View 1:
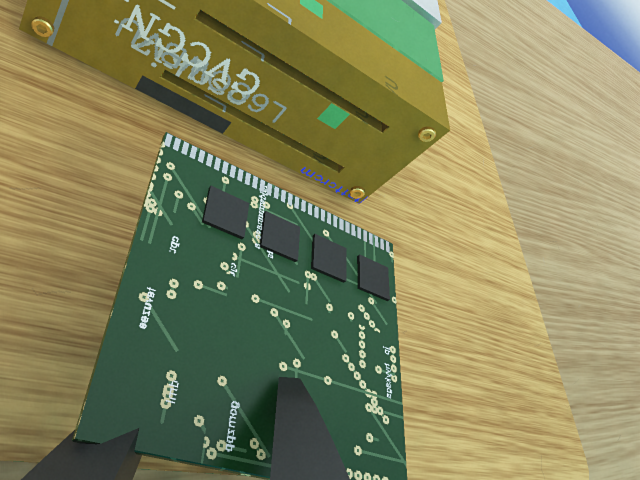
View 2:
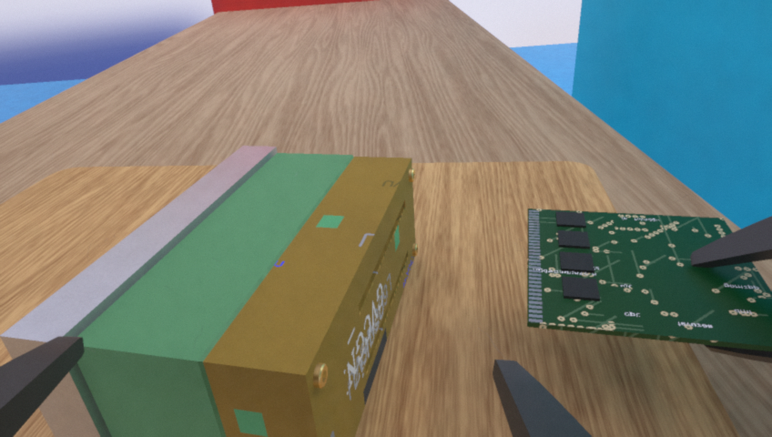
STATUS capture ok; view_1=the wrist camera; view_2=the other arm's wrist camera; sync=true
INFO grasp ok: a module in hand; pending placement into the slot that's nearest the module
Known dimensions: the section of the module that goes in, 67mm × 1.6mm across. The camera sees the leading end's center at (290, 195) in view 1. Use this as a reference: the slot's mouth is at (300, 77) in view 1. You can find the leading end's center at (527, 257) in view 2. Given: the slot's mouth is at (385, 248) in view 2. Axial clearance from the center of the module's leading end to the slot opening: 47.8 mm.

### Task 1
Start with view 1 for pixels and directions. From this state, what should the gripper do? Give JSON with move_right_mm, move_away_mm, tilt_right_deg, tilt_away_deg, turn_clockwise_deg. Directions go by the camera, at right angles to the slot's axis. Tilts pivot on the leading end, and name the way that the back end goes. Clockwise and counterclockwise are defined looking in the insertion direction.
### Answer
{"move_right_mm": 0.2, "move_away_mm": 0.5, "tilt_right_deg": 0, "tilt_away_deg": 0, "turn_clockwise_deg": 0}
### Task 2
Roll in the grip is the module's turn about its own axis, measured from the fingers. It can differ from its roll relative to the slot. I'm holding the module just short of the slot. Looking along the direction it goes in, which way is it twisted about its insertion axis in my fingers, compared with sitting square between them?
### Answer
Clockwise
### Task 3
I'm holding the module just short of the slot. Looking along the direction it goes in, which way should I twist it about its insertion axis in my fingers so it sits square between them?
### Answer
Counterclockwise
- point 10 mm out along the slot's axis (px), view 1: (298, 99)
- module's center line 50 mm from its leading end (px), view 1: (274, 388)
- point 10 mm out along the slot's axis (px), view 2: (414, 250)
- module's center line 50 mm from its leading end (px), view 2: (697, 269)
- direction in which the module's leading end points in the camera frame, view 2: [-0.97, -0.06, 0.23]
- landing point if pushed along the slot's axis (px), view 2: (385, 248)
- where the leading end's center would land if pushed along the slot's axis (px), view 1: (299, 76)
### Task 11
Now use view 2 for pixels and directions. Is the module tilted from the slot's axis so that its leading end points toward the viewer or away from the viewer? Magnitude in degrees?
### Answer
0 degrees
